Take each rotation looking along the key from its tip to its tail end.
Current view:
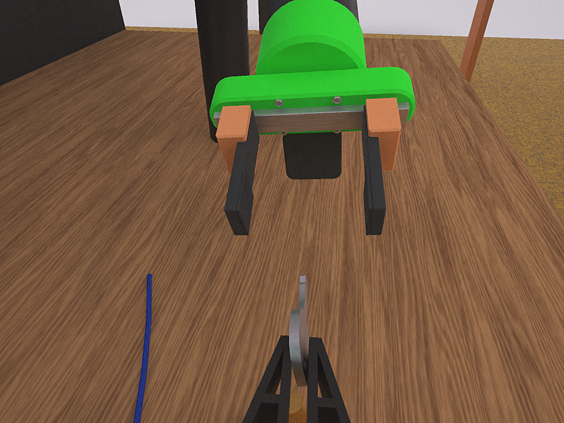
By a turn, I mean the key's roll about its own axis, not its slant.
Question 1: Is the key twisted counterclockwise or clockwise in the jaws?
Clockwise
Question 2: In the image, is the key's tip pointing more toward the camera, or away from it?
Away
